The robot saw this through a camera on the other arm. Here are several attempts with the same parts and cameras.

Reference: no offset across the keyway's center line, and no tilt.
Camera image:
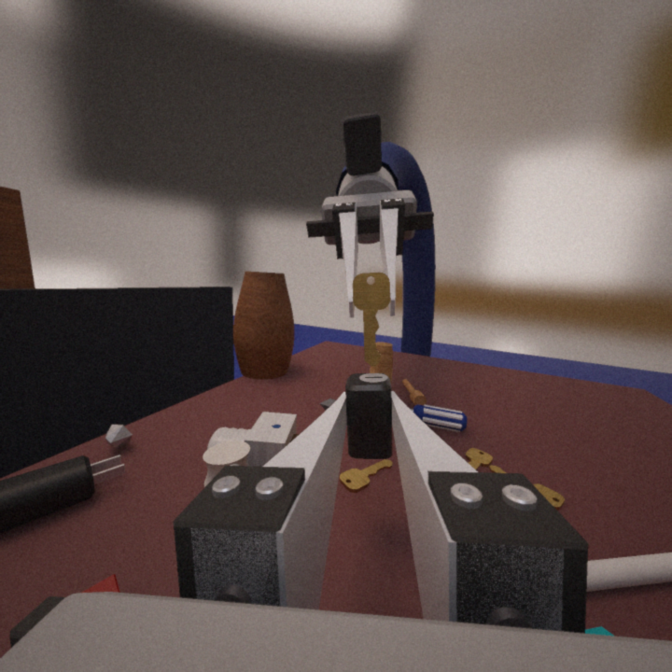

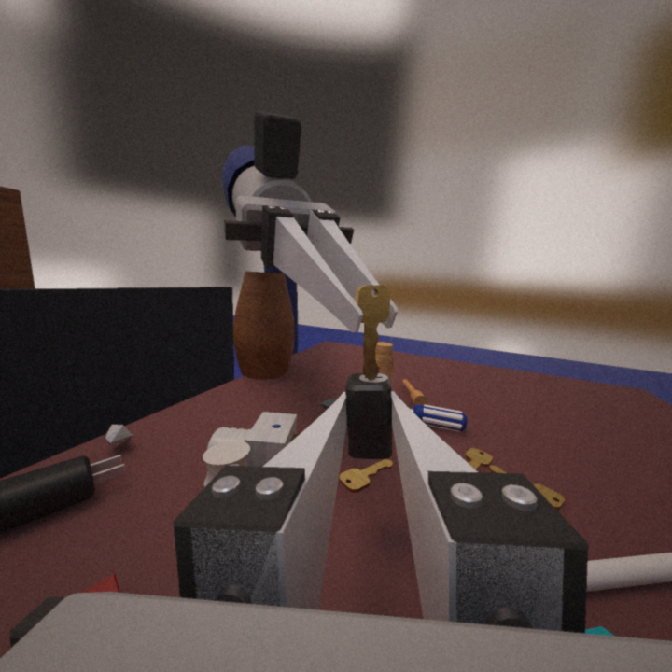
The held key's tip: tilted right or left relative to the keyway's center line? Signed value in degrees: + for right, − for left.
-2.7
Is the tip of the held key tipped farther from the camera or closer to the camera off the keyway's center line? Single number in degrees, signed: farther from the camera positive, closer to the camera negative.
-1.4
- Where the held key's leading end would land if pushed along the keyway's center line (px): [371, 380]
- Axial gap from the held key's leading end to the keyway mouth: 0.4 mm

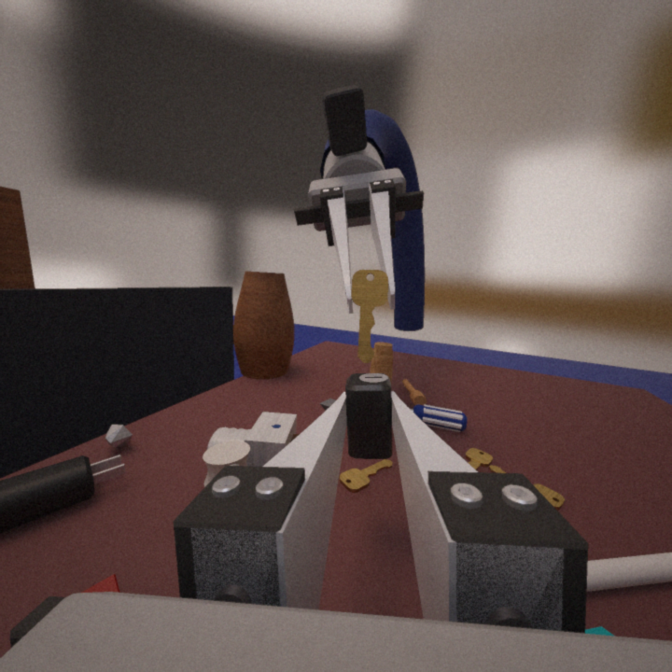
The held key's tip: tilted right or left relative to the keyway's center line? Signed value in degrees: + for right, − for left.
-4.4
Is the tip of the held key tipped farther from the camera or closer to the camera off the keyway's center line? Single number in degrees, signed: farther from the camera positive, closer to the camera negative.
-7.6
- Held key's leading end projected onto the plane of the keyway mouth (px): [366, 378]
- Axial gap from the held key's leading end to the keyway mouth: 8.6 mm

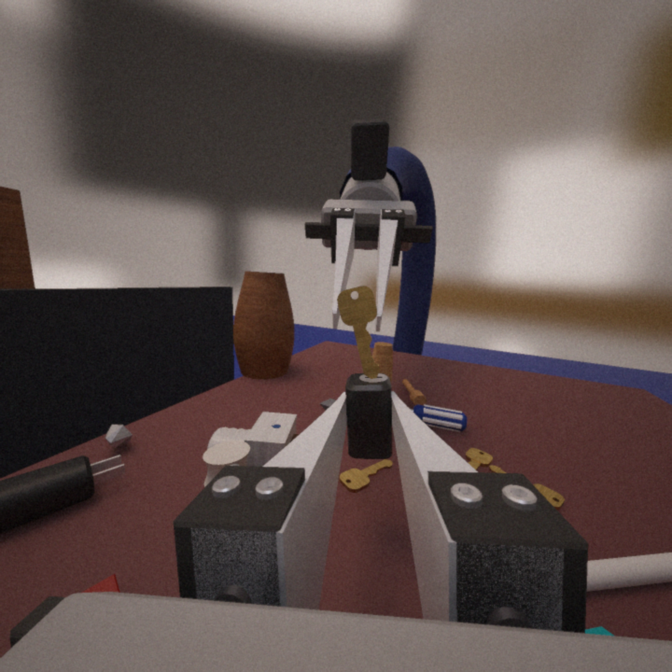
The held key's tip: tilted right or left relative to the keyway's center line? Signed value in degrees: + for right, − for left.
11.0
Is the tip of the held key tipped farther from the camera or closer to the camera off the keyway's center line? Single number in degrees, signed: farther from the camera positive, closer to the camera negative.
-0.5
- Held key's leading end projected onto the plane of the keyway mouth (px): [373, 378]
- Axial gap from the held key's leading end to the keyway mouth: 0.4 mm

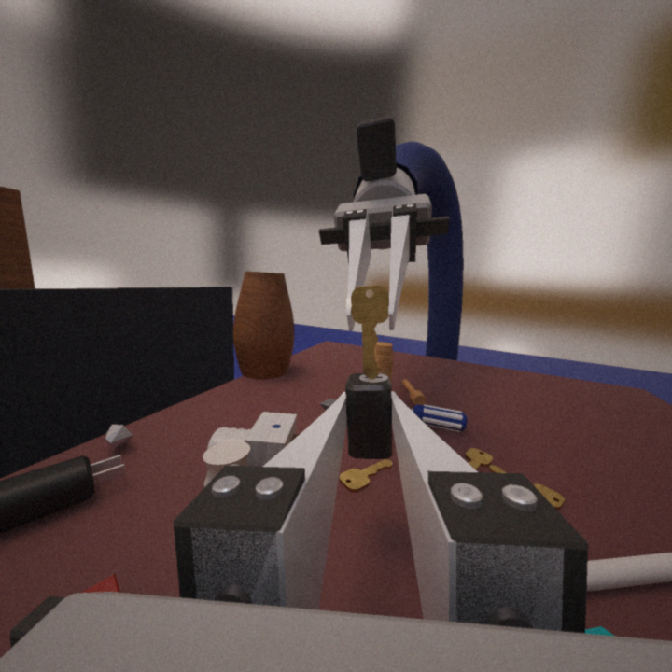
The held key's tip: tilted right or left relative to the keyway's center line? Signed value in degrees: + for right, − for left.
0.0
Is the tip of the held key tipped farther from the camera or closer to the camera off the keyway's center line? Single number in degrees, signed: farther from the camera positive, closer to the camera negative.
1.9
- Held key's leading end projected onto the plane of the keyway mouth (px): [372, 378]
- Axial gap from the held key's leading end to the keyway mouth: 0.2 mm

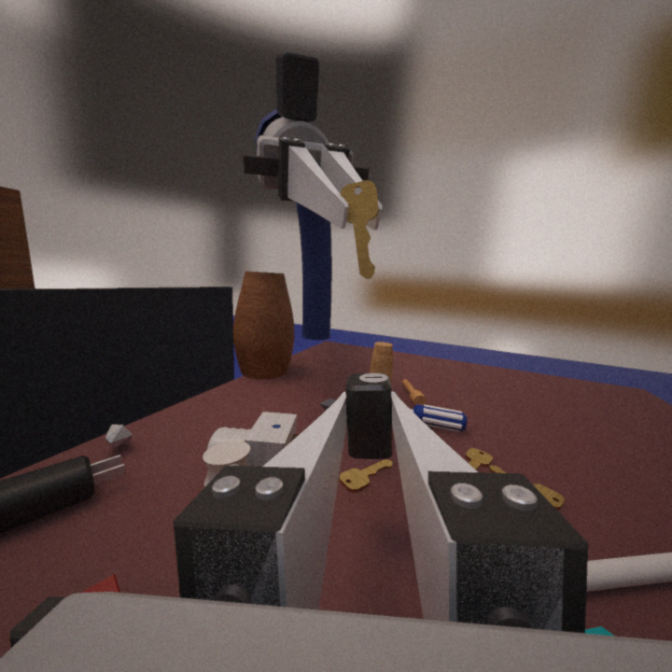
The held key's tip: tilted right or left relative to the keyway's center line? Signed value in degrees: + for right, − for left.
5.5
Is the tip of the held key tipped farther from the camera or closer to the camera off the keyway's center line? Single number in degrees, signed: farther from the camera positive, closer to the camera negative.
0.7
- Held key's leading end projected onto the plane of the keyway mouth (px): [371, 372]
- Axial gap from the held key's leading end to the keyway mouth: 51.5 mm

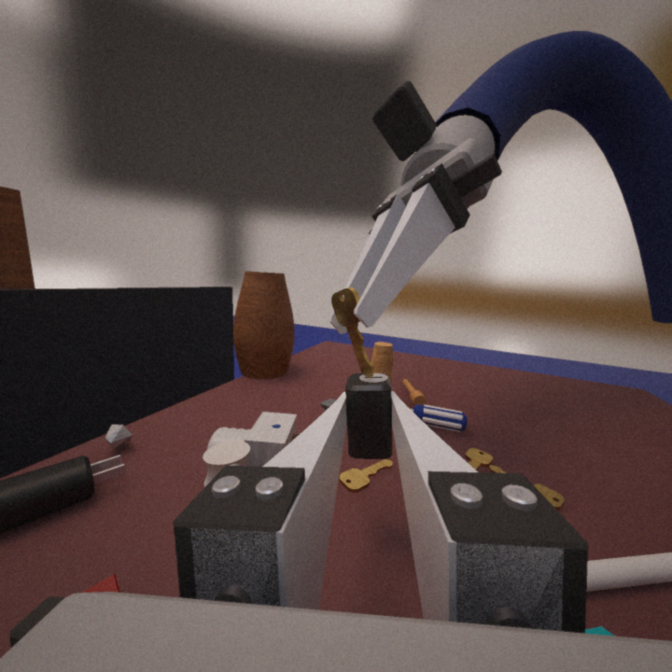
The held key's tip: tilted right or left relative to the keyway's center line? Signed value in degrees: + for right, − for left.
16.3
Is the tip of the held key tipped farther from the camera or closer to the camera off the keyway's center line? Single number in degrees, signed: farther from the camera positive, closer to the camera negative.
-3.8
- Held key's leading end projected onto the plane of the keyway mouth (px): [370, 378]
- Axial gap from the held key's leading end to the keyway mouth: 0.6 mm

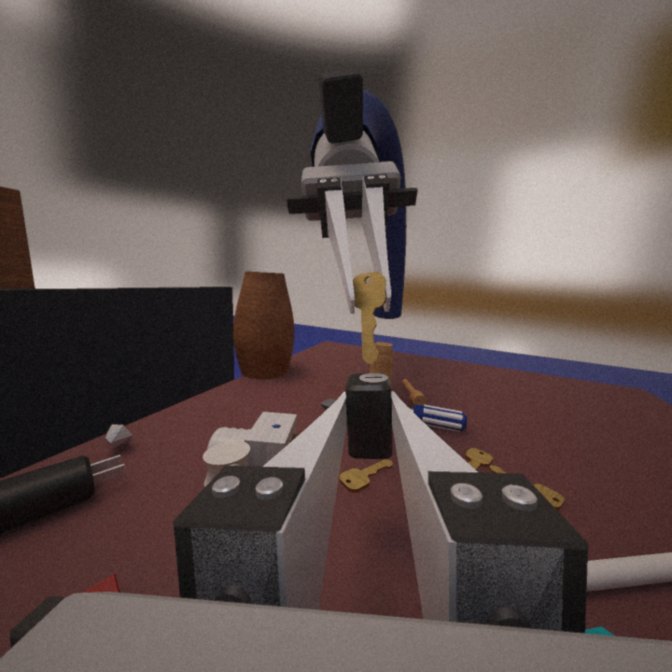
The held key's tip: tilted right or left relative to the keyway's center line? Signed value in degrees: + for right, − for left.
0.2
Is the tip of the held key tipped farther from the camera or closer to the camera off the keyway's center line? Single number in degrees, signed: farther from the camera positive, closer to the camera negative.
-12.5
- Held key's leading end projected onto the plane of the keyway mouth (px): [371, 378]
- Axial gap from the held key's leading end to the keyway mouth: 7.6 mm
